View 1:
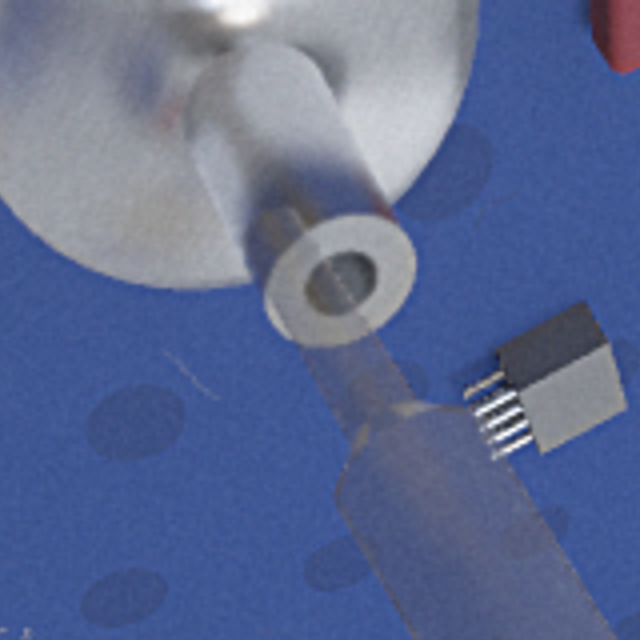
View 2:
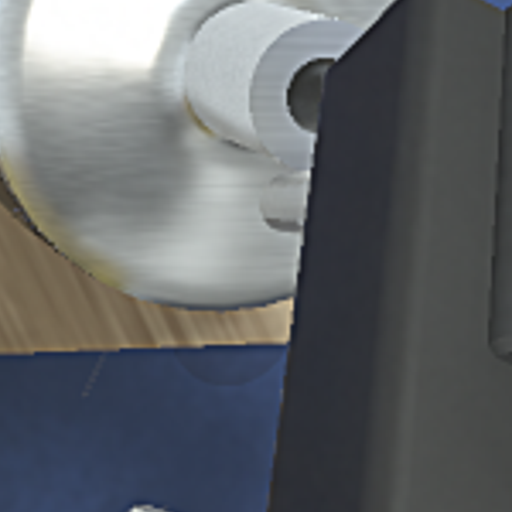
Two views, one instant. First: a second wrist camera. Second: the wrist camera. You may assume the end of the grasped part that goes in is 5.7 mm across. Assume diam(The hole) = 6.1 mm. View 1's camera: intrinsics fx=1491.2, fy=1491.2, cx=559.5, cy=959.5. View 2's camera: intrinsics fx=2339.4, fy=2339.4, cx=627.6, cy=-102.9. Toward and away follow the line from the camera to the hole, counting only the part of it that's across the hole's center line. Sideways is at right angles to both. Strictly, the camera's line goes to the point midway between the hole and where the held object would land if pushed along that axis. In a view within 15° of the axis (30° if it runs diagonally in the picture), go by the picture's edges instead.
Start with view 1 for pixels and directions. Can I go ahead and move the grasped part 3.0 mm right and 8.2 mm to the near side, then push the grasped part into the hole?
No. That move goes the wrong way. Tilt the grasped part's back end 4° left and 8° to the near side, pivoting on its leading end. Shift the grasped part 3.0 mm right and 8.2 mm to the far side. Then guide it straight in.
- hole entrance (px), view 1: [341, 284]
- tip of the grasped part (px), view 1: [271, 233]
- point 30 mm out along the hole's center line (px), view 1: [498, 594]
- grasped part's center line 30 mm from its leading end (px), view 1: [477, 577]
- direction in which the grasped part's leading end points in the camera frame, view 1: [-0.50, -0.85, 0.16]
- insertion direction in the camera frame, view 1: [-0.41, -0.86, 0.30]
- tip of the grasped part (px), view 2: [287, 203]
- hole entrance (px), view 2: [323, 96]
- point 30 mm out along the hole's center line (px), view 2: [468, 145]
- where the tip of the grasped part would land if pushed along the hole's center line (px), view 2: [284, 201]
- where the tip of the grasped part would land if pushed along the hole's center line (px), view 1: [267, 226]
